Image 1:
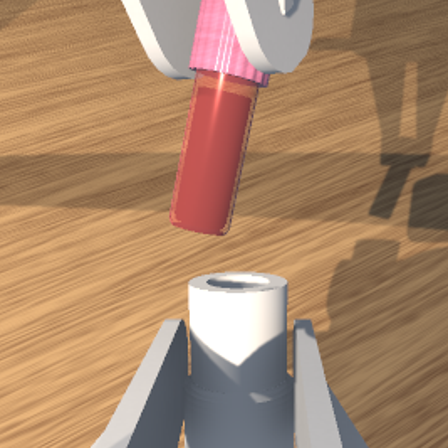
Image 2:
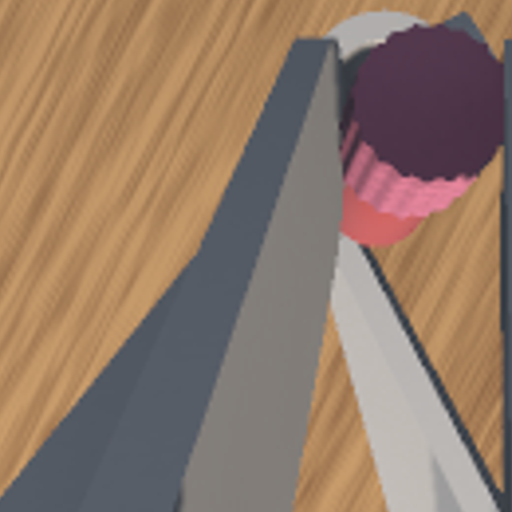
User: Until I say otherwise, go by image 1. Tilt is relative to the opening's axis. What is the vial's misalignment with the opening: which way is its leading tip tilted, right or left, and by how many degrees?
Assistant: Left, 12 degrees

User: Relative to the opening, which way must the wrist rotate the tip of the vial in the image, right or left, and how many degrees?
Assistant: Right, 12 degrees

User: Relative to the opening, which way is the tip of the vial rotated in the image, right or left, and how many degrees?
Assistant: Left, 12 degrees

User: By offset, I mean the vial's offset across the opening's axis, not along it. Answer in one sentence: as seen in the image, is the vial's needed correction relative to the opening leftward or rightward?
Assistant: Its needed correction is rightward.

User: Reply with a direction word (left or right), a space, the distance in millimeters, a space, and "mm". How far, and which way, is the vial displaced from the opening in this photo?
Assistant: left 6.7 mm

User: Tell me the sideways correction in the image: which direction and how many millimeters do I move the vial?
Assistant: Right, 6.7 mm

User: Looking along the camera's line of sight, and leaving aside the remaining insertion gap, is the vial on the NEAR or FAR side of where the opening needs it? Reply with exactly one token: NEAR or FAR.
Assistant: NEAR
